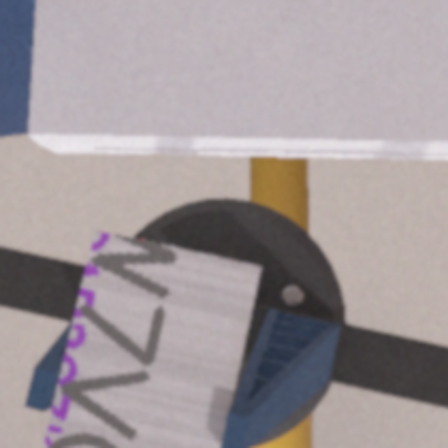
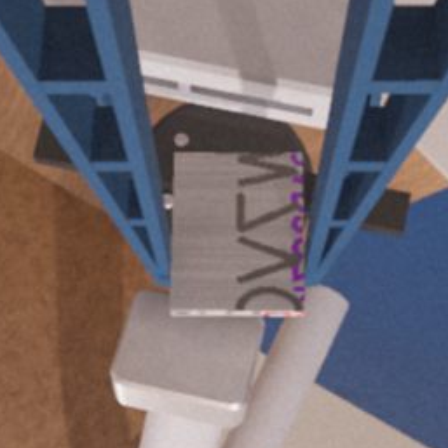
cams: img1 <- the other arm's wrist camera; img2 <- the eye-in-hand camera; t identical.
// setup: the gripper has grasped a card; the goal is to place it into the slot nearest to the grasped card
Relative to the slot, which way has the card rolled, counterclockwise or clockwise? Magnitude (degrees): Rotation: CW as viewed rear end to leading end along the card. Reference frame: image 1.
counterclockwise, 1.8 degrees
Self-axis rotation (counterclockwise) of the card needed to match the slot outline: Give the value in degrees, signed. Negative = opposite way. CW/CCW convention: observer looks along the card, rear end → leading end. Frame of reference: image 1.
-1.8
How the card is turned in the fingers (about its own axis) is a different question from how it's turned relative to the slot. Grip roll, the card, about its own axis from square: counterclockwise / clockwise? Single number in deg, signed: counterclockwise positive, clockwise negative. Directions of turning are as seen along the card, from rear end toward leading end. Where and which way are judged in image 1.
-0.7
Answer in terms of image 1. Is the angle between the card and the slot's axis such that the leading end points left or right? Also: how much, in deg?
right, 11.0 degrees
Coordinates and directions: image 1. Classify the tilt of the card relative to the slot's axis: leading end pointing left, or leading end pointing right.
right
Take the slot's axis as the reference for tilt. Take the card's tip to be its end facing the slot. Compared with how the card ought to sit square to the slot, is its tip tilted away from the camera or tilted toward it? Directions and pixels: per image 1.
Toward it
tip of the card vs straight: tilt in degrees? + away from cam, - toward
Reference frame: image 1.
-3.0°
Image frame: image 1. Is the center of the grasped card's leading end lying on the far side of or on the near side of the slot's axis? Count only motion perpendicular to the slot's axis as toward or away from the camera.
far side
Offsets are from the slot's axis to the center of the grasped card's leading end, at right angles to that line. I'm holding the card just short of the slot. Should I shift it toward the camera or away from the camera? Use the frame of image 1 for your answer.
I should shift it toward the camera.
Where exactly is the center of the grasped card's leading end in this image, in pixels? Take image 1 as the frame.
(178, 248)
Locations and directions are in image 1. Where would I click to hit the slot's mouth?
(180, 149)
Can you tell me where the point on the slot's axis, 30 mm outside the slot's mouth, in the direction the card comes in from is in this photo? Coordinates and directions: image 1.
(173, 368)
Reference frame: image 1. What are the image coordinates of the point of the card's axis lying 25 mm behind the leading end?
(137, 426)
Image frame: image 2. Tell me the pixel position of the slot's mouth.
(251, 100)
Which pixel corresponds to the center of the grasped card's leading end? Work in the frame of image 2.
(238, 155)
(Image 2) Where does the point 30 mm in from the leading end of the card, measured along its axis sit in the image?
(237, 303)
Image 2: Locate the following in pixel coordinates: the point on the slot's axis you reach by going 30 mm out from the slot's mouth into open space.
(220, 237)
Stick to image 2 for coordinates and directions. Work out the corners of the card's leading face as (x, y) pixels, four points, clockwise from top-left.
(174, 152), (301, 153), (300, 159), (175, 158)
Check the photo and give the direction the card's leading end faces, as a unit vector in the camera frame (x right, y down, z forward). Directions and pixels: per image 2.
[0.01, -0.97, 0.26]
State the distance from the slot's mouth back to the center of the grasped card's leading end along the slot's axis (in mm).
13.8 mm
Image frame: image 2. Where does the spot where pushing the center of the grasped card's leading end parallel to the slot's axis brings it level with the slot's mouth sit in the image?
(252, 93)
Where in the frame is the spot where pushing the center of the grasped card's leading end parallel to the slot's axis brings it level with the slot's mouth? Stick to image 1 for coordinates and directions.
(181, 151)
